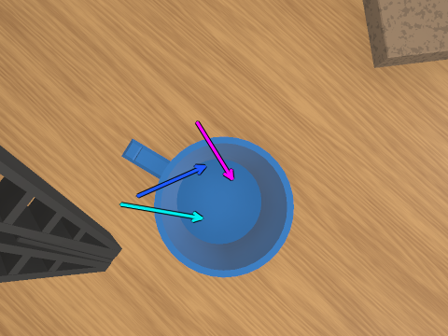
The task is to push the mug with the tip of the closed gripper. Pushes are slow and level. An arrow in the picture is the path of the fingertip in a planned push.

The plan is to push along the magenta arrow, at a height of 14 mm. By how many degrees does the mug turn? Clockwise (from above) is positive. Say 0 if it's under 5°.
16
